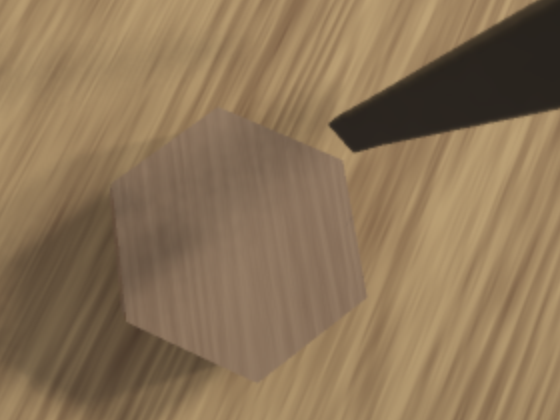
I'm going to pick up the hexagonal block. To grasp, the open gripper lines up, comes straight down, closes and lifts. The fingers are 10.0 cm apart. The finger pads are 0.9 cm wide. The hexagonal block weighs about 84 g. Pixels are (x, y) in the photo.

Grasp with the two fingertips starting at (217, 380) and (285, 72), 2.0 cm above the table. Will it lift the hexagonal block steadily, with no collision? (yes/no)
yes
